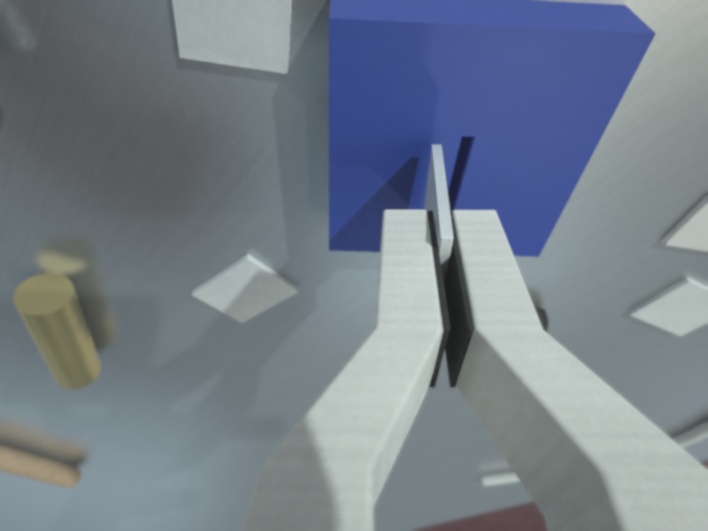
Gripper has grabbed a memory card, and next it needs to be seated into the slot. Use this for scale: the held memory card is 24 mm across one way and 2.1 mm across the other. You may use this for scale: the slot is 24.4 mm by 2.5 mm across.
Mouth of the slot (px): [456, 180]
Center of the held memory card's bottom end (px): [430, 189]
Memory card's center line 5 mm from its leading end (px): [431, 202]
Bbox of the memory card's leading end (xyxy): [421, 144, 441, 229]
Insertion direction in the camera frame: [0.00, -0.75, 0.66]
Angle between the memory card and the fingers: 5°
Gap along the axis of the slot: 5 mm
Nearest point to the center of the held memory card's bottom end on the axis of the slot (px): [459, 192]
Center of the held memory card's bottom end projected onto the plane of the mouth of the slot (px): [428, 178]

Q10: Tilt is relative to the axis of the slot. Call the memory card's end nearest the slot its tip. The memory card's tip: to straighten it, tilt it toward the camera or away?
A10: Toward, by 6°.

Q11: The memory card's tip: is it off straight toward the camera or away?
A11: Away, by 6°.

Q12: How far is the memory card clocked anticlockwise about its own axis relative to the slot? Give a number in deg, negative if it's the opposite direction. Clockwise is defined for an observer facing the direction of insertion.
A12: 3

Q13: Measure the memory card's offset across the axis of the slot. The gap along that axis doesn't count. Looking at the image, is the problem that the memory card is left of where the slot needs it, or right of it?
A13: It's left of it.

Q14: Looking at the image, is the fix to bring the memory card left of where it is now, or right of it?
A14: The fix is to bring it right.

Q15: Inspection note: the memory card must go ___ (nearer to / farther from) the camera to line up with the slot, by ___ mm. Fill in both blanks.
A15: Farther from, 3 mm

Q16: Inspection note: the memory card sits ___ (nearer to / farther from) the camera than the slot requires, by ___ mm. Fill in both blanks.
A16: Nearer to, 3 mm
